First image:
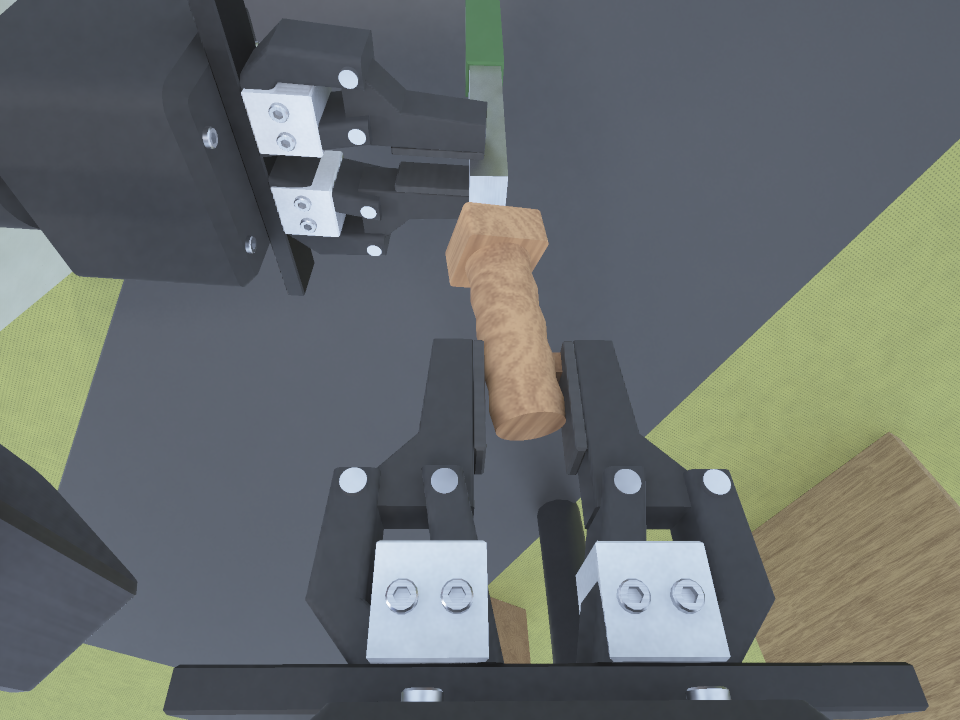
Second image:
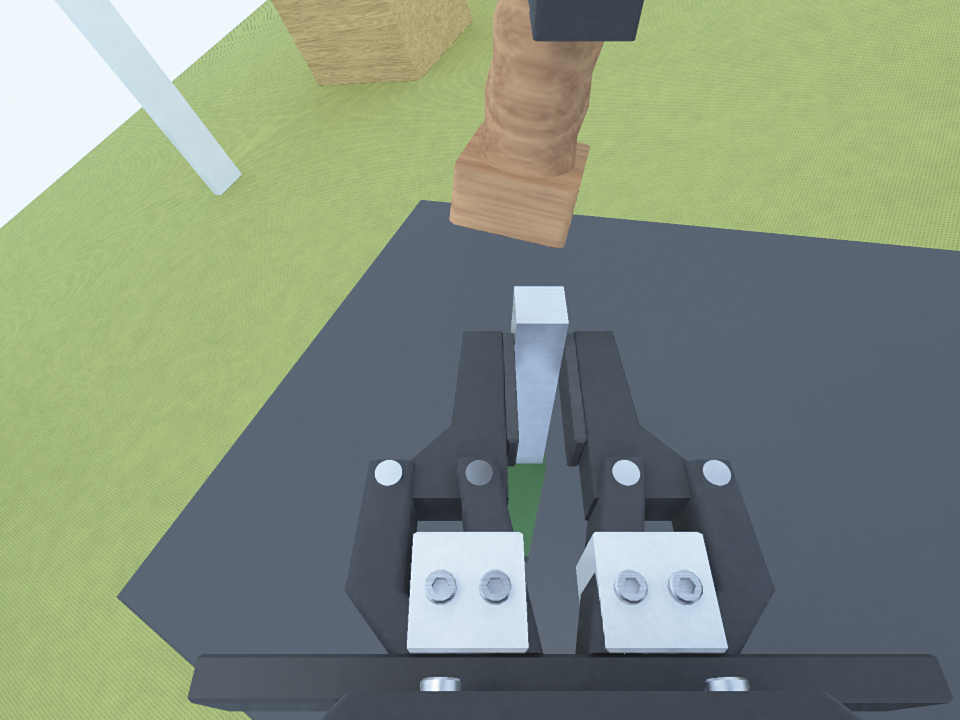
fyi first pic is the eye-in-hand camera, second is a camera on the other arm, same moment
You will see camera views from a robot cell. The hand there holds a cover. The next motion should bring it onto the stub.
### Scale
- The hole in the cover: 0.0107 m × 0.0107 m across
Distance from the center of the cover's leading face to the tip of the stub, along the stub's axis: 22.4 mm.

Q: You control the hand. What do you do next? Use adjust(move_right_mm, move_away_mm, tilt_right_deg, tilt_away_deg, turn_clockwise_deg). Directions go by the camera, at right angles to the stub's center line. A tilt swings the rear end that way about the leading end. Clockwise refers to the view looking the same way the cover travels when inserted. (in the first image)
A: adjust(-0.4, 6.1, -7, -7, -15)

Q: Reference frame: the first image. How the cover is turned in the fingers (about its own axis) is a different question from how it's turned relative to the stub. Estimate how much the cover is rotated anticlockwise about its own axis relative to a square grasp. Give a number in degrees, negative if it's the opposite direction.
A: -15

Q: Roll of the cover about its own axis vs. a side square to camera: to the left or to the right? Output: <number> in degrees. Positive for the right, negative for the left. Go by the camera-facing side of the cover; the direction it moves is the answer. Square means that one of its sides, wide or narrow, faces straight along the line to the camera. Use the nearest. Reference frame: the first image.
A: +26

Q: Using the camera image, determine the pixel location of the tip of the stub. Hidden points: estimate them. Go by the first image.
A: (488, 191)

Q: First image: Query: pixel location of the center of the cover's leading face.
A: (491, 232)

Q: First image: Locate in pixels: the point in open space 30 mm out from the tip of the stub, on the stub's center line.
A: (491, 274)

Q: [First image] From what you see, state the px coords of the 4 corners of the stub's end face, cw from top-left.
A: (470, 175), (508, 176), (505, 206), (469, 206)

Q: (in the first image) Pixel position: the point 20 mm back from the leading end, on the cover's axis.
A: (505, 302)

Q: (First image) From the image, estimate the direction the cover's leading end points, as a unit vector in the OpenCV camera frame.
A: [-0.14, -0.87, 0.48]

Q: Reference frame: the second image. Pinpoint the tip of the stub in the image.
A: (540, 304)

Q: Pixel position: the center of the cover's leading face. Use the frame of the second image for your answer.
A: (516, 209)

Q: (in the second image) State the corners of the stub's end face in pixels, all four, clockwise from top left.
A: (514, 286), (563, 286), (568, 323), (516, 323)

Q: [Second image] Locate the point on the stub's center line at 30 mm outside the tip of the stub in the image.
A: (558, 169)

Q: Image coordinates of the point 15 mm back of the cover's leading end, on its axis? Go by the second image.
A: (532, 118)

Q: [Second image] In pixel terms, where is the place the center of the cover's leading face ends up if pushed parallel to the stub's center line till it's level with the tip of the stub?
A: (509, 304)

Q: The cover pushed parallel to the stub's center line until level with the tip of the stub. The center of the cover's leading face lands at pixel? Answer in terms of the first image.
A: (489, 172)
